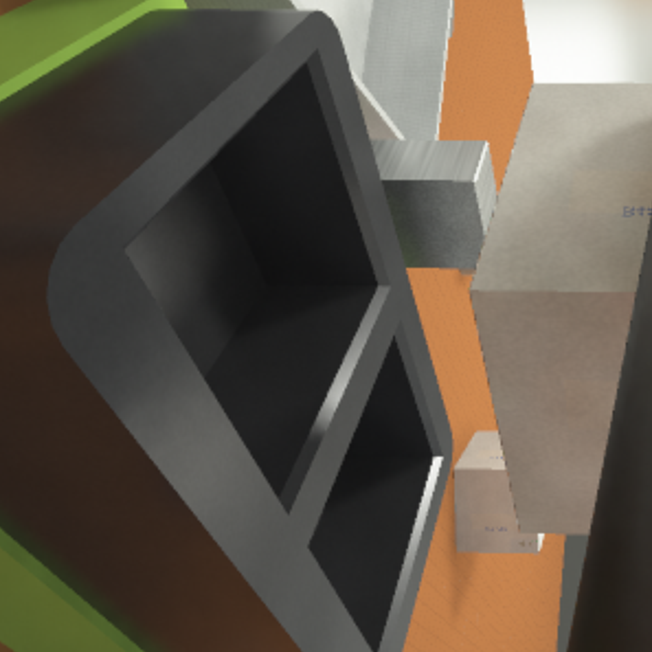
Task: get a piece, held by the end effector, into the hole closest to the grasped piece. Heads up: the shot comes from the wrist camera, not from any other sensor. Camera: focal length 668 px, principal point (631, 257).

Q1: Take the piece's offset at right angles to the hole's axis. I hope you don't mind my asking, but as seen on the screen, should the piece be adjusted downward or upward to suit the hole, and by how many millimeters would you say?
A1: Upward, 4.3 mm
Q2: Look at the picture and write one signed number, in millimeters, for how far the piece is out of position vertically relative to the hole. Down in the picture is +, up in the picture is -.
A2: +4.3 mm
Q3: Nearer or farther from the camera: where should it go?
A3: farther
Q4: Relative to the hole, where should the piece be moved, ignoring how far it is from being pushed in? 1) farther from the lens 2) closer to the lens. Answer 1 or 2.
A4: 1
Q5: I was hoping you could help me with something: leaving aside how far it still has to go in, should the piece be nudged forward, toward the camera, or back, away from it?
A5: back
